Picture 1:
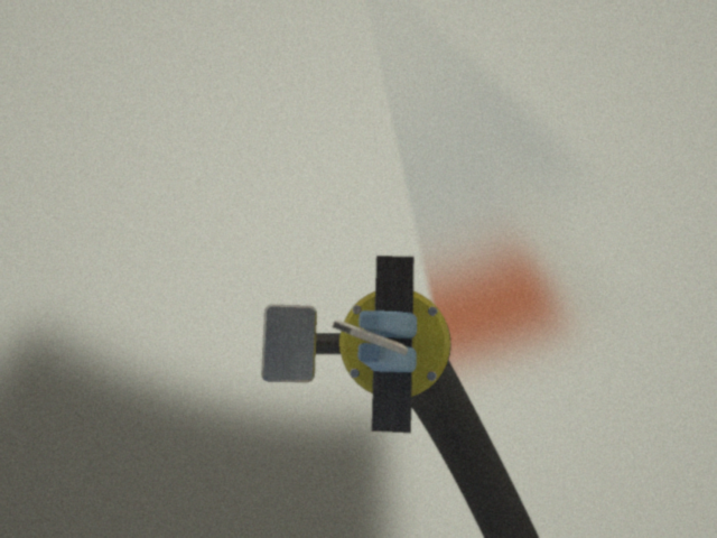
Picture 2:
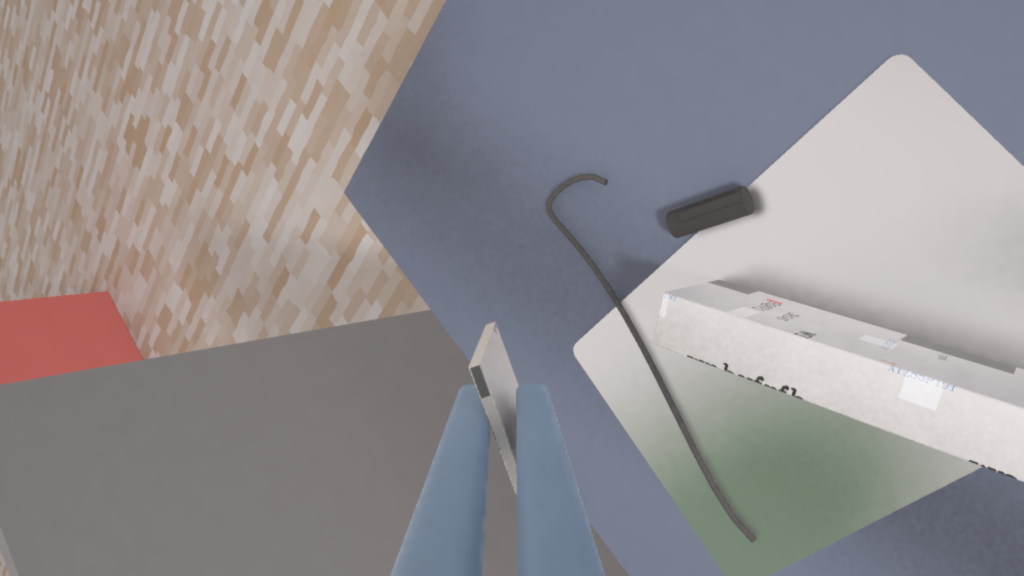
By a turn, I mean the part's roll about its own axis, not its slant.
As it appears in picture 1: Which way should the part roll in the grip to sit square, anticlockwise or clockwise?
Anticlockwise
